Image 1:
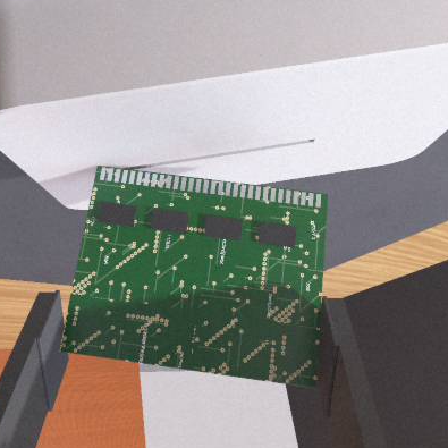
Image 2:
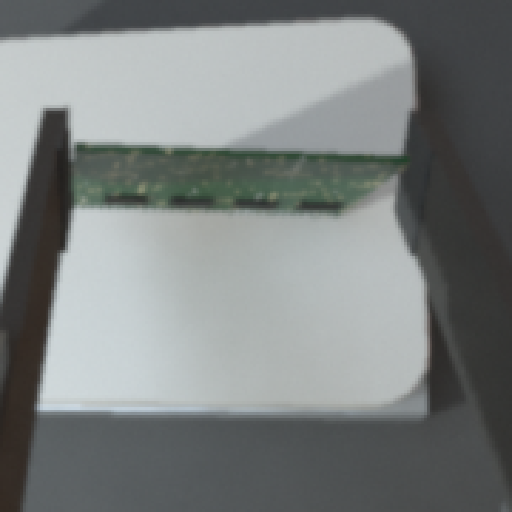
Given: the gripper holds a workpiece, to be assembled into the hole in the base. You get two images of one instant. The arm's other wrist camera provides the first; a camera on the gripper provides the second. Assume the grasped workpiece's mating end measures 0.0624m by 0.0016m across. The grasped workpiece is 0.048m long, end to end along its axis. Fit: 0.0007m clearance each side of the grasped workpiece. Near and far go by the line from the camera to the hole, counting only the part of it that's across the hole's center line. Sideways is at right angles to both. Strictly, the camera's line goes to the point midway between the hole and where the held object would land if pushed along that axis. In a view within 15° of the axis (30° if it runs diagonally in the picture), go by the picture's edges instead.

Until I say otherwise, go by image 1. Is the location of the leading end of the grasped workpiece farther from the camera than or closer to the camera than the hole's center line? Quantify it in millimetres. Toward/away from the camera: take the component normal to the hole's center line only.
closer, 7.0 mm

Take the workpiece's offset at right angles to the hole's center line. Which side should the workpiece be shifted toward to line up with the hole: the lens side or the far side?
the far side

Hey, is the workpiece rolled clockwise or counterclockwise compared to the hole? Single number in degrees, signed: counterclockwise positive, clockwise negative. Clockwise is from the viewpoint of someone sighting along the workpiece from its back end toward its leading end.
0

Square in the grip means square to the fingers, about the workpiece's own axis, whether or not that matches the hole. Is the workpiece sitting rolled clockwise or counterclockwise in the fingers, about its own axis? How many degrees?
0 deg

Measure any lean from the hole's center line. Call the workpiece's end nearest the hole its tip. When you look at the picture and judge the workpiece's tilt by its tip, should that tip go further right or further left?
The tip should go further left.
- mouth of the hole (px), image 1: (205, 157)
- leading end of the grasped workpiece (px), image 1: (211, 179)
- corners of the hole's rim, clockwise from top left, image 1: (93, 172), (315, 138), (313, 142), (95, 175)
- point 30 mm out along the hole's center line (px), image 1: (222, 262)
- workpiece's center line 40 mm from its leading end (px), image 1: (190, 335)
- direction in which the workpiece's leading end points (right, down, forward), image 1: [0.13, -0.93, 0.33]
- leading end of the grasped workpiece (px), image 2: (204, 210)
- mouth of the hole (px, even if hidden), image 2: (210, 189)
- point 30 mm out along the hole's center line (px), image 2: (192, 155)
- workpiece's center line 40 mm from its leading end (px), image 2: (236, 164)
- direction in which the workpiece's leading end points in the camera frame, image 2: [-0.10, 0.24, 0.97]
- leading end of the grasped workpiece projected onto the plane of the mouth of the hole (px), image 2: (209, 218)
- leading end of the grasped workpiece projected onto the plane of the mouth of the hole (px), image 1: (206, 149)
